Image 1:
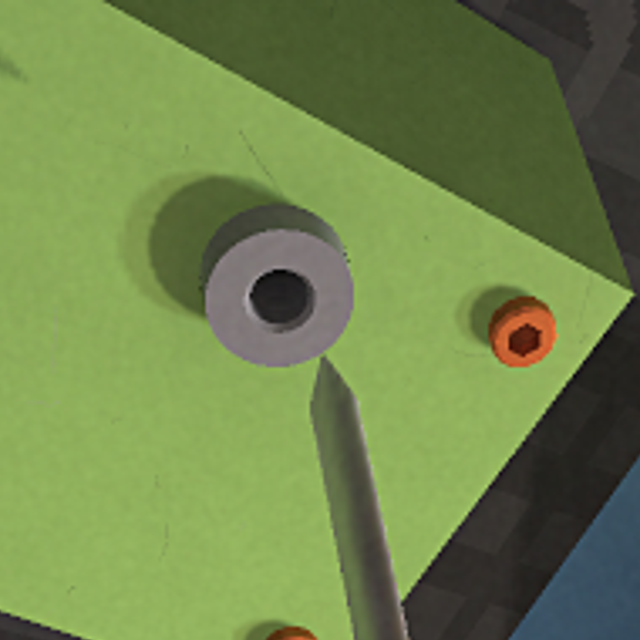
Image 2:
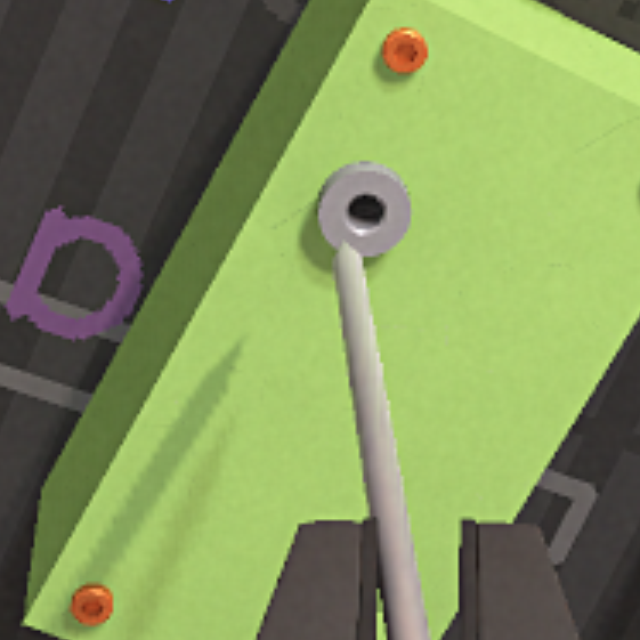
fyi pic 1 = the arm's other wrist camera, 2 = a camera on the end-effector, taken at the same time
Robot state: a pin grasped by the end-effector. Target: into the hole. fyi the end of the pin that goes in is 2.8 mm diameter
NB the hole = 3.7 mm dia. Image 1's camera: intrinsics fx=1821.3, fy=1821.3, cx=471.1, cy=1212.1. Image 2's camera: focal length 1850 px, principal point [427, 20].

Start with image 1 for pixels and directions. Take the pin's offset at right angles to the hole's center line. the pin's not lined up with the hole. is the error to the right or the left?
to the right
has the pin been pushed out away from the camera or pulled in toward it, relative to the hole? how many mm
pulled in toward the camera, 2.5 mm
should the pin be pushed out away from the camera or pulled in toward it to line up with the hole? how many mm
pushed out away from the camera, 2.5 mm
